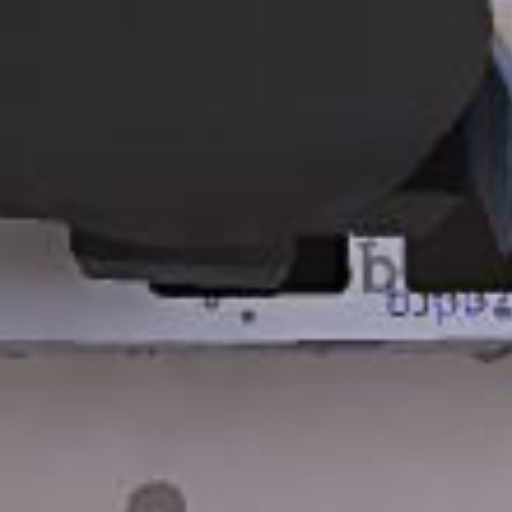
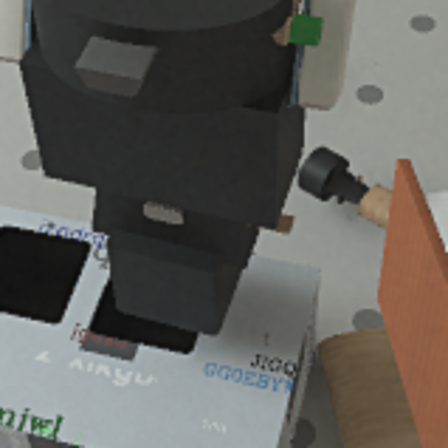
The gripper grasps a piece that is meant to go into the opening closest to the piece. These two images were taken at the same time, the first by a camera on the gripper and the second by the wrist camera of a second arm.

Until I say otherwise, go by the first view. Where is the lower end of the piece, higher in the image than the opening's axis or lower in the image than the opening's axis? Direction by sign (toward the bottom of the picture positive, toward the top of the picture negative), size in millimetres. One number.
-0.1
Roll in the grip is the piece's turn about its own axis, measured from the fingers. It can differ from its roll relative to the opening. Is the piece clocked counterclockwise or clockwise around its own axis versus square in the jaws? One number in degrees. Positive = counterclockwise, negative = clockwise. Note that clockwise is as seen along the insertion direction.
-3
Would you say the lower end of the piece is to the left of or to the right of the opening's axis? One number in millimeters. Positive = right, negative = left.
-8.5
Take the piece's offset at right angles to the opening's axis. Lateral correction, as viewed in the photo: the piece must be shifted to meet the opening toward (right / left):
Right
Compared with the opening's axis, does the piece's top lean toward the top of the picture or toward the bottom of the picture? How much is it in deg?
0 degrees
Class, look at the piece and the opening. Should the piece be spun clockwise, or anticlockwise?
anticlockwise
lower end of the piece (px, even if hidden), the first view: [186, 185]
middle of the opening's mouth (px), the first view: [247, 197]
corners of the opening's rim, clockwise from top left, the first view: [147, 98], [346, 98], [349, 295], [146, 296]
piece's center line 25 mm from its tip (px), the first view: [187, 156]
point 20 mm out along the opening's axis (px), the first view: [252, 175]
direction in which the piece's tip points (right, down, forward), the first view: [0.00, 0.31, 0.95]
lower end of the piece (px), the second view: [183, 283]
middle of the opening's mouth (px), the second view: [154, 299]
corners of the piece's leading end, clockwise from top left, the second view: [153, 233], [246, 256], [216, 337], [118, 311]
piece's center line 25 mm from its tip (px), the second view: [177, 221]
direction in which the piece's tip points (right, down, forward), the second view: [0.11, 0.64, 0.76]
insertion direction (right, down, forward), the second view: [0.11, 0.64, 0.76]
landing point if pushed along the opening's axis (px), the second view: [185, 306]
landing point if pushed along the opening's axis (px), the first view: [186, 196]
